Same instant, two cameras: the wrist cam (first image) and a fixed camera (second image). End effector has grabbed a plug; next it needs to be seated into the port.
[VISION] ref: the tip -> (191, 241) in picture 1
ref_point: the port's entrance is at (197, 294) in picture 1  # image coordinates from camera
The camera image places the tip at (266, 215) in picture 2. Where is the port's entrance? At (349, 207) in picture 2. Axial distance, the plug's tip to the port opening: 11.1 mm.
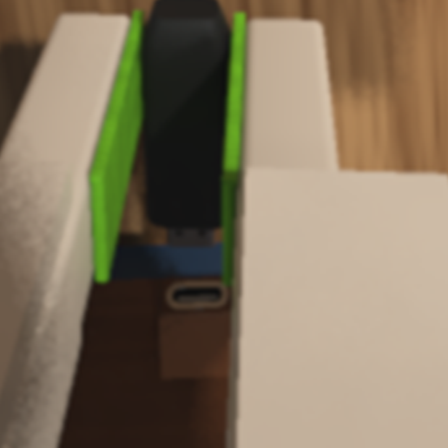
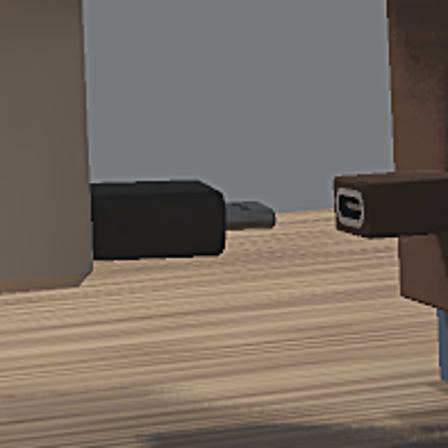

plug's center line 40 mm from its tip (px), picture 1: (186, 36)
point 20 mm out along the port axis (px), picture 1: (196, 196)
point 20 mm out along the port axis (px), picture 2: (193, 219)
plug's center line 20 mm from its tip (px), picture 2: (106, 221)
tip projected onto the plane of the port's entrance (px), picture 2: (352, 208)
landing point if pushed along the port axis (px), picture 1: (192, 294)
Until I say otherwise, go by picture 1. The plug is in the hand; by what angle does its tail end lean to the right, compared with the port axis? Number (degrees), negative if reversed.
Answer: -1
